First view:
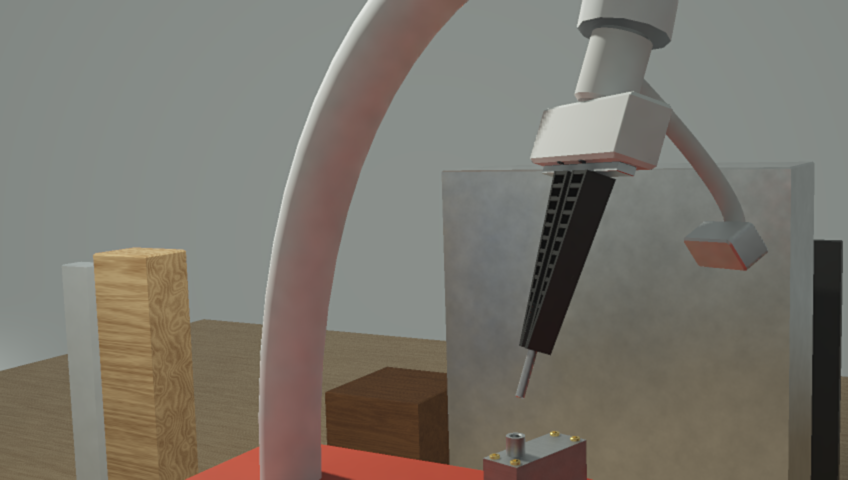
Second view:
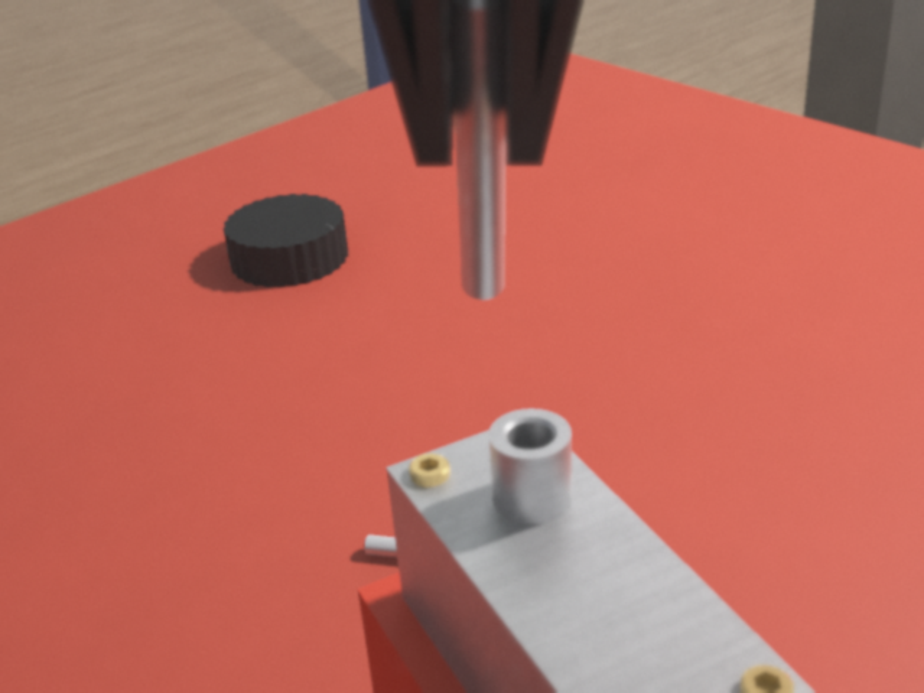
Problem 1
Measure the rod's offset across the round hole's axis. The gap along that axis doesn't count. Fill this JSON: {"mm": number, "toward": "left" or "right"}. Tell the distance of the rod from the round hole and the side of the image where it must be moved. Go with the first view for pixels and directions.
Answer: {"mm": 3, "toward": "left"}
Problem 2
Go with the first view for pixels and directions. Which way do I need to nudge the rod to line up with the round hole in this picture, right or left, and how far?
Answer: Left, 3 mm
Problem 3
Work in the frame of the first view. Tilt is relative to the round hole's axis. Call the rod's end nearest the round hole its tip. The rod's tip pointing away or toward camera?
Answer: toward
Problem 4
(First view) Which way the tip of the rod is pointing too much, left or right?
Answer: It points too much to the left.
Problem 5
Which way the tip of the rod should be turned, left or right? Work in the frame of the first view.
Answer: It should be turned to the right.
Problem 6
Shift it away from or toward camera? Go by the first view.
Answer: Away
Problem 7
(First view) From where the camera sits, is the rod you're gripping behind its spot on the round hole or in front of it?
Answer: In front
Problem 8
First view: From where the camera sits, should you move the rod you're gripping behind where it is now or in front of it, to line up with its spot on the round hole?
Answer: Behind
